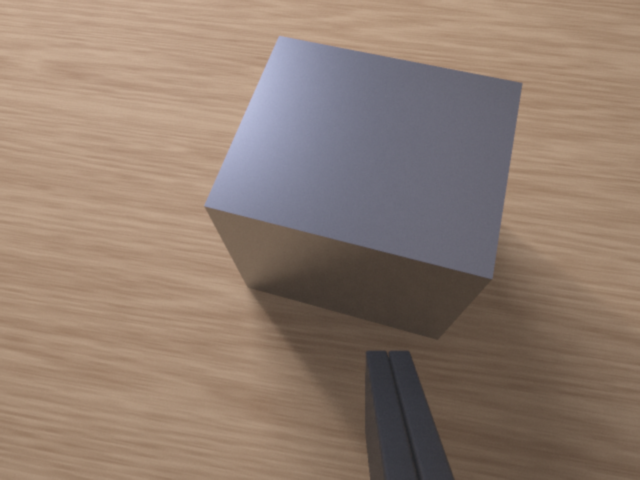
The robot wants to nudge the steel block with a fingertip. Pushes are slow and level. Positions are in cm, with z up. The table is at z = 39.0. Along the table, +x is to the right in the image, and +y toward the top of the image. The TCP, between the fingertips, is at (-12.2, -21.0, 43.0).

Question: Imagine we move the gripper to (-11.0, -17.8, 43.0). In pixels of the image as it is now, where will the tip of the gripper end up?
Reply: (431, 239)

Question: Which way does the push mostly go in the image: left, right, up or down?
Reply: up

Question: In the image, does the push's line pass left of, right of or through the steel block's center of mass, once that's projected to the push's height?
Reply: Right of it

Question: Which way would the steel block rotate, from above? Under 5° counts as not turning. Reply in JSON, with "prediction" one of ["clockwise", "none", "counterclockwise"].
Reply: {"prediction": "counterclockwise"}
